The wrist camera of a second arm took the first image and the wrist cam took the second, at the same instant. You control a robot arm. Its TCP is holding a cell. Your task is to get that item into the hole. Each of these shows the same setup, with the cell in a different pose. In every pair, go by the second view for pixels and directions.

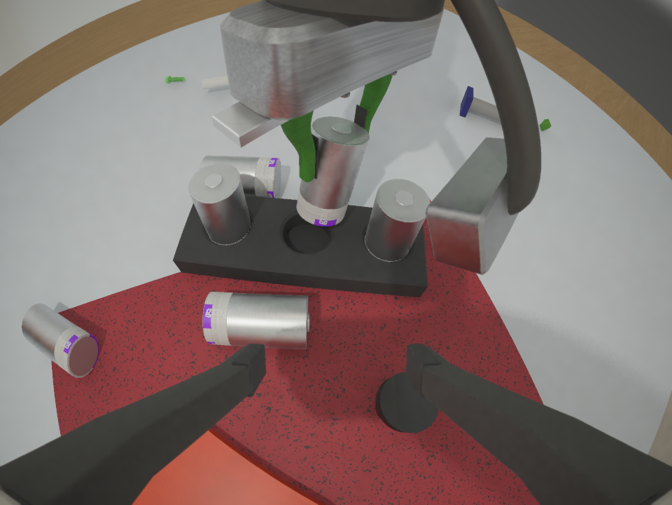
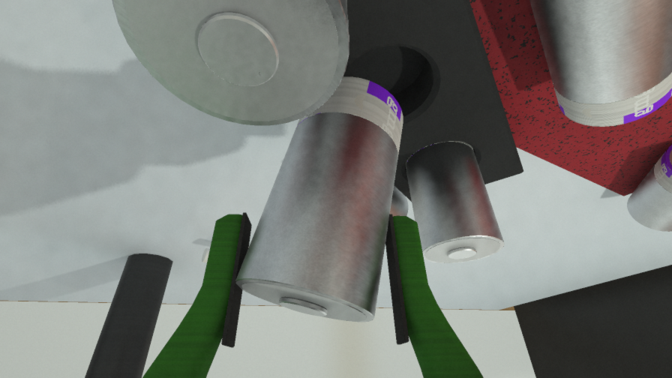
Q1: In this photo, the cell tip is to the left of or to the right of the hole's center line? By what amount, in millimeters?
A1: left, 12.2 mm

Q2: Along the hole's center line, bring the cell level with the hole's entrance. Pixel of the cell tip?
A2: (351, 91)

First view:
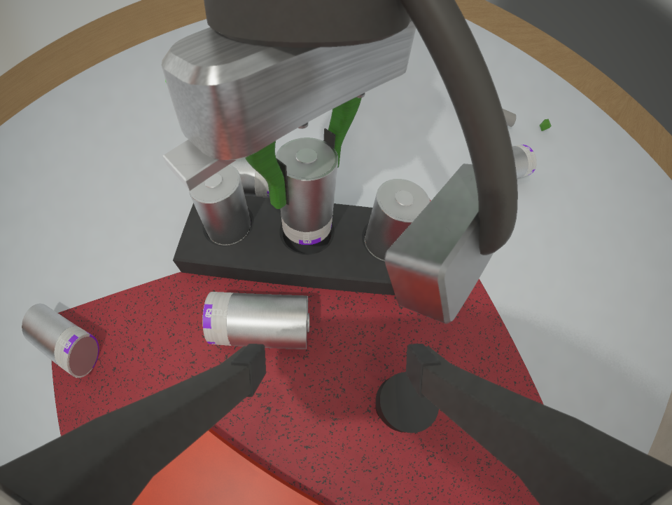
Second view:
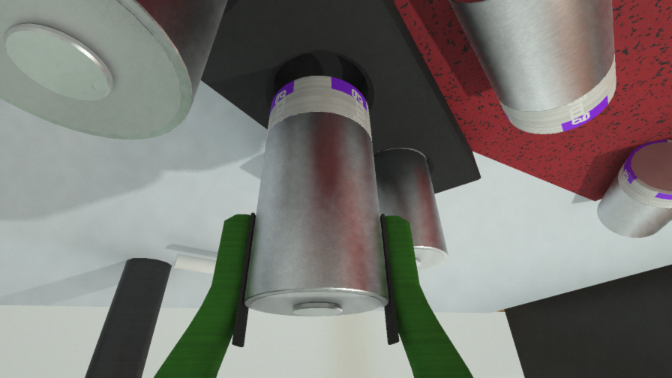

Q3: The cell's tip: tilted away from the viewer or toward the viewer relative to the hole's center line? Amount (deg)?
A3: 0 degrees

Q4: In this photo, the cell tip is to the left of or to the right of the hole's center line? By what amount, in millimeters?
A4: 0.0 mm

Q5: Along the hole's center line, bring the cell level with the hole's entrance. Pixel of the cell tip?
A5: (320, 99)

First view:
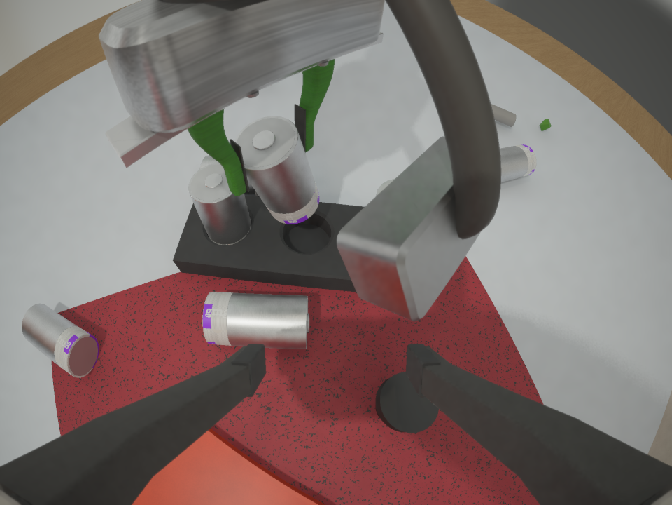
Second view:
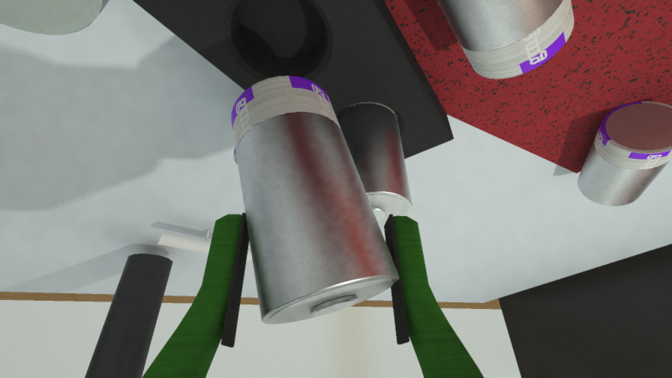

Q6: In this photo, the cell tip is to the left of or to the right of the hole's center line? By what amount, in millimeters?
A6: right, 4.1 mm

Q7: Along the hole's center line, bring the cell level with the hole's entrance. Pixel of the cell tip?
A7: (288, 66)

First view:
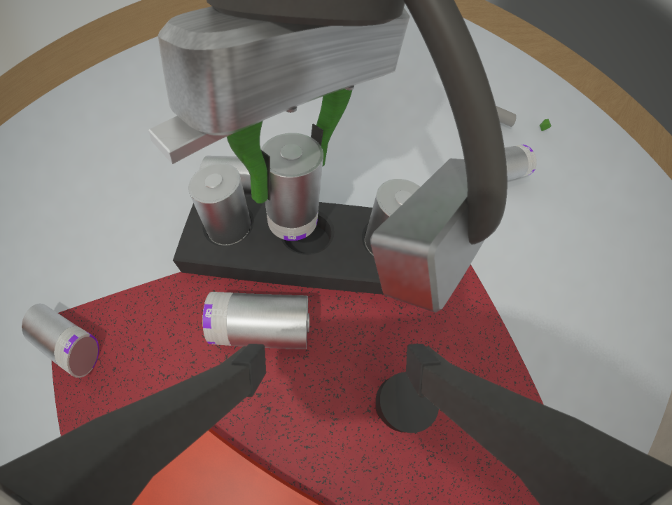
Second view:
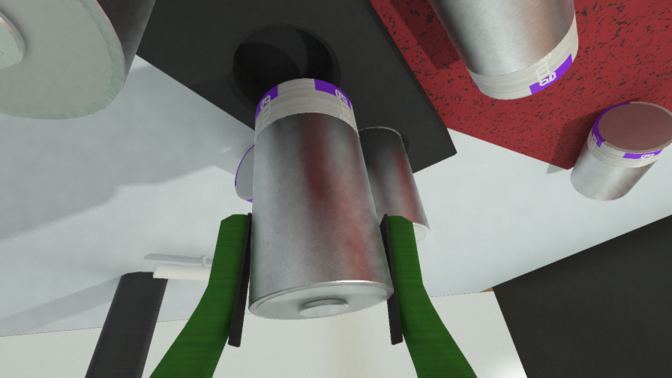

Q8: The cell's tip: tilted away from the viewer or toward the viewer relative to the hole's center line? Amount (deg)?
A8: away, 2 degrees

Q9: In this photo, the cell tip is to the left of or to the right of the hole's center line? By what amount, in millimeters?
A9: right, 5.9 mm

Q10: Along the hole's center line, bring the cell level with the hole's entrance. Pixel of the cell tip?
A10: (303, 96)

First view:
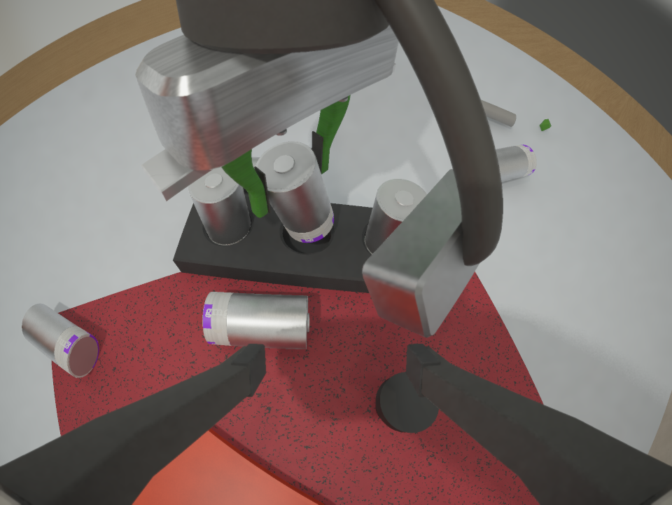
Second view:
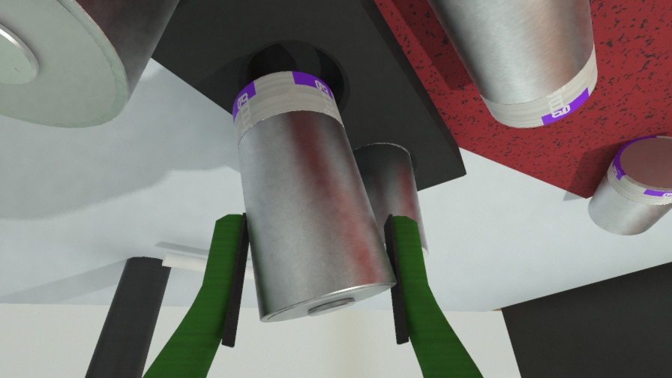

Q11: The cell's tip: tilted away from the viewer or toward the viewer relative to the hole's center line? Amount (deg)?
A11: toward, 2 degrees

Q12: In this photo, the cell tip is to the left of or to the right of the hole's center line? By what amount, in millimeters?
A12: left, 2.6 mm

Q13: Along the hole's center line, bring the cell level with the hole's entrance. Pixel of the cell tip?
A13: (287, 92)
